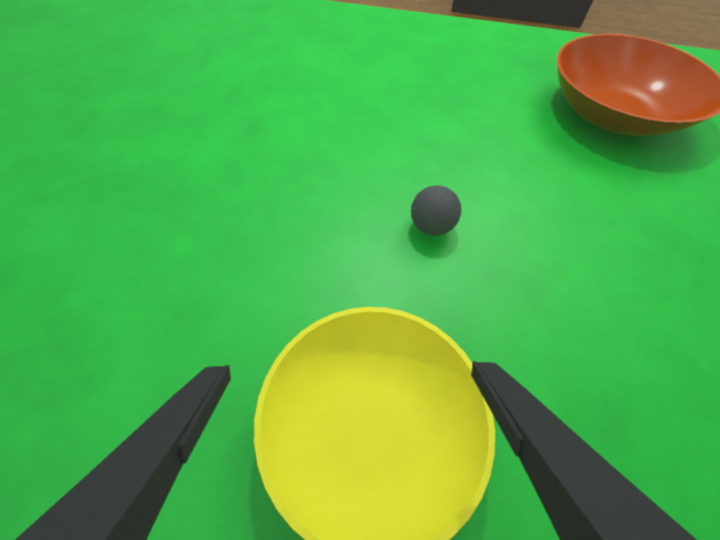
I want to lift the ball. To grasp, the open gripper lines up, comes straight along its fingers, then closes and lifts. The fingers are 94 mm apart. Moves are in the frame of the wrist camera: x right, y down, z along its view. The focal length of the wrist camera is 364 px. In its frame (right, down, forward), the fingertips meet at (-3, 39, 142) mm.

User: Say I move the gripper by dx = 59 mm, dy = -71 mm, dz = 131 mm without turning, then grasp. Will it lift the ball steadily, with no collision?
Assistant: No.

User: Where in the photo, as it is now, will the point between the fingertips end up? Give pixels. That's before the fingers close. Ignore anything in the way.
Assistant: (434, 227)

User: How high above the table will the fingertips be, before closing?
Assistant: 15 mm

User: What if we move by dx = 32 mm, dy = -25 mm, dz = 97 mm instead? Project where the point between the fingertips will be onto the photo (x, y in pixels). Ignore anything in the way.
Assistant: (403, 291)

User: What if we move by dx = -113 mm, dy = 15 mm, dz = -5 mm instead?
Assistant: (53, 413)

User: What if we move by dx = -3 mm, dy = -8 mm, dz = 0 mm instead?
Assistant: (343, 349)

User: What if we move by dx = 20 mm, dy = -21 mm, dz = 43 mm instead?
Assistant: (392, 305)
